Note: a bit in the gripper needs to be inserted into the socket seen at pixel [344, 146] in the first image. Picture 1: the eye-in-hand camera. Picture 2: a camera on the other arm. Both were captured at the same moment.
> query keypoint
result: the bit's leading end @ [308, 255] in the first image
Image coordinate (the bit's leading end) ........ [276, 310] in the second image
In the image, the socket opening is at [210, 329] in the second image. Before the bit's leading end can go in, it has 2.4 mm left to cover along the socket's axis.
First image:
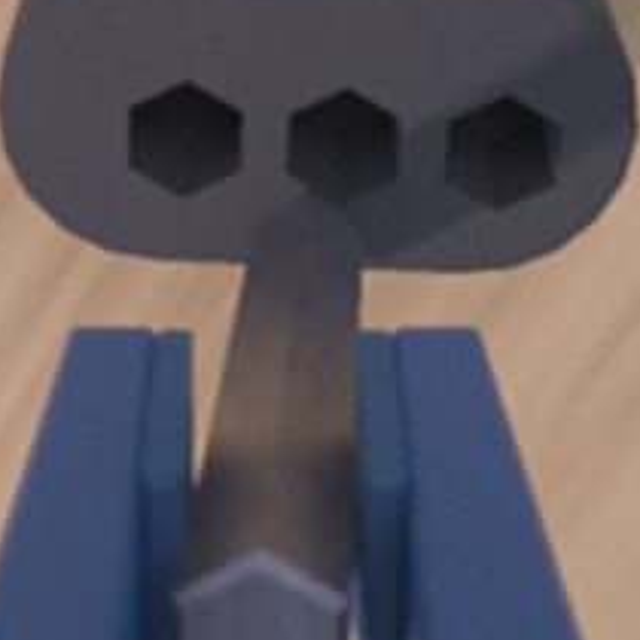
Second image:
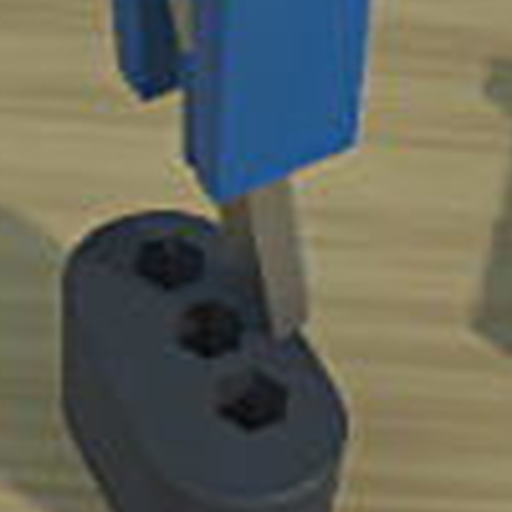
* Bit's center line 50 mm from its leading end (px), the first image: [270, 564]
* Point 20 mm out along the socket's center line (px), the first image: [352, 298]
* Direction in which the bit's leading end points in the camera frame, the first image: [0.05, -0.09, 0.99]
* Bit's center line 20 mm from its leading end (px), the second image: [258, 212]
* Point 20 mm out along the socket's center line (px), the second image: [221, 209]
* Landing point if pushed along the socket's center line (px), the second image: [274, 323]
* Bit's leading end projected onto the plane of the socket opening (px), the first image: [308, 237]

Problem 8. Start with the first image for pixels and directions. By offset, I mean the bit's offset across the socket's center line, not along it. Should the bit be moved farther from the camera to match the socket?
No

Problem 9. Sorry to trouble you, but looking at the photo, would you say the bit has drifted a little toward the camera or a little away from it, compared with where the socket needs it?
away

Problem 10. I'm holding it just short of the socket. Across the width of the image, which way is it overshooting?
To the left.

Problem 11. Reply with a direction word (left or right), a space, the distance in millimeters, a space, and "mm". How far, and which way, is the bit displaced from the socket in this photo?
left 3 mm

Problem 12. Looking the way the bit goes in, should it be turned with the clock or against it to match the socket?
With it

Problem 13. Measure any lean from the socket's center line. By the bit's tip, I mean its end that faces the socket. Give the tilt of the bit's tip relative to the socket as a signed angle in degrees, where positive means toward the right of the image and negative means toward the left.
+2°

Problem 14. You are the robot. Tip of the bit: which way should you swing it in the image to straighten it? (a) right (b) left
b

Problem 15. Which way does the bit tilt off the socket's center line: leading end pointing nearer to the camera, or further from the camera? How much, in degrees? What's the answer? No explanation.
Further, 14°

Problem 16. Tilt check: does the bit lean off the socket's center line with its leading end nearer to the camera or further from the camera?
Further

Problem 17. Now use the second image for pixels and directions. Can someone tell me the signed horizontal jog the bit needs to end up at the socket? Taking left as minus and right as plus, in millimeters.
-7 mm

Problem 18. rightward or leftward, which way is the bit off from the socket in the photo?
rightward

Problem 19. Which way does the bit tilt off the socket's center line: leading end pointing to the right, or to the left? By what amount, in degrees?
Right, 10°

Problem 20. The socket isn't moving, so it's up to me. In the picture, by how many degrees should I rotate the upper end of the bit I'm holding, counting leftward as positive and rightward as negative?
-10°
